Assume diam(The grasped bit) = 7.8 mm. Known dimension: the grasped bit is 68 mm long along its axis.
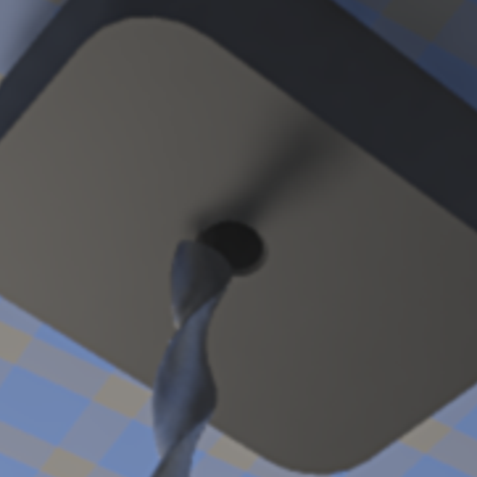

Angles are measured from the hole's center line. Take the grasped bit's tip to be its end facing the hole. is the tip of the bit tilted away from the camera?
no

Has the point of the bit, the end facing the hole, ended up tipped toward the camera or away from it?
Toward the camera

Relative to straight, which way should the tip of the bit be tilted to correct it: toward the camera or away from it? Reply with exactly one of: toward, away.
away

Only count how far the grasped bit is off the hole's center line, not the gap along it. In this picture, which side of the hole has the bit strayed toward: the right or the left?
It has strayed toward the left.

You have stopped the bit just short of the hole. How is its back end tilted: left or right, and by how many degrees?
Right, 3°

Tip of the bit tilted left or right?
Left

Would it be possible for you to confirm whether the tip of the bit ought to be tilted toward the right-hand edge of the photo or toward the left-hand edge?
It ought to be tilted toward the right-hand edge.
